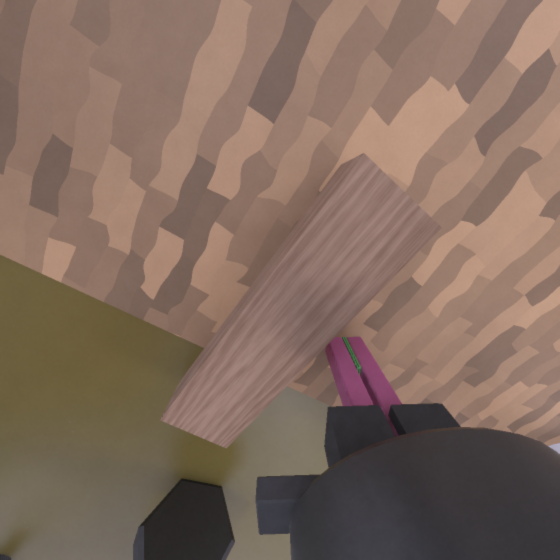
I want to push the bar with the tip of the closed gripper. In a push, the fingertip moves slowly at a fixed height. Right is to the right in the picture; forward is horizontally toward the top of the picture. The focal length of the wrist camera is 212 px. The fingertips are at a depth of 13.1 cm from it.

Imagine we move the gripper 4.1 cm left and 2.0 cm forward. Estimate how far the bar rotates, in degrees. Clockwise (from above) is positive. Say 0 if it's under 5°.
0

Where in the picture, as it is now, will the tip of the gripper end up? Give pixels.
(275, 316)

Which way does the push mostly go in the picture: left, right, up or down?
left

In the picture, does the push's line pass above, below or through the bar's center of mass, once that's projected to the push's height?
Through it

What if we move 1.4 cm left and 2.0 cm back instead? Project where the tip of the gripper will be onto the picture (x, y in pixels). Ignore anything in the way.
(318, 369)

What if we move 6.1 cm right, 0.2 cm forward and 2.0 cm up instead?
(468, 364)
